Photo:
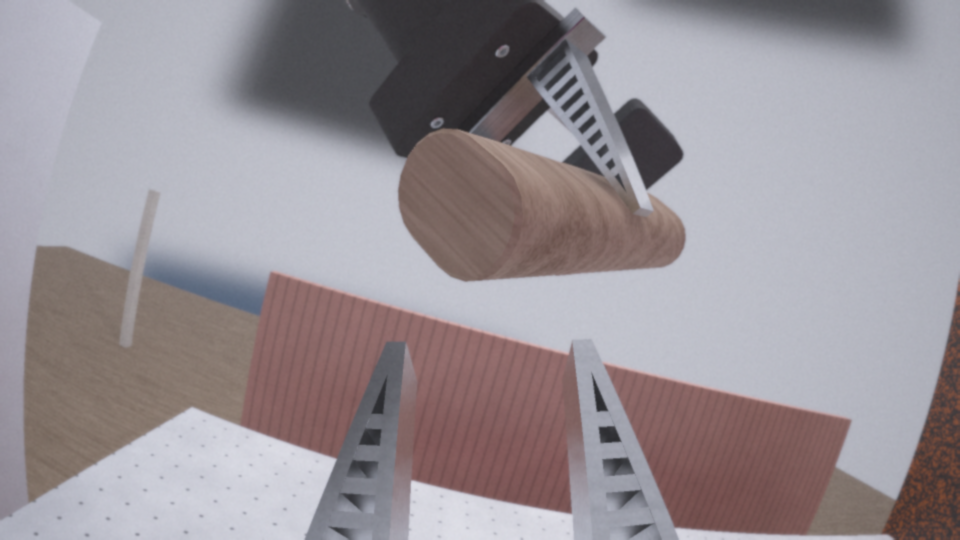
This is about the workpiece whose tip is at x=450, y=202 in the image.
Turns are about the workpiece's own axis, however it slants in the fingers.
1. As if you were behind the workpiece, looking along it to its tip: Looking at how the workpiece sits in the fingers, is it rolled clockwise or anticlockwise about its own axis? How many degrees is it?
15° clockwise
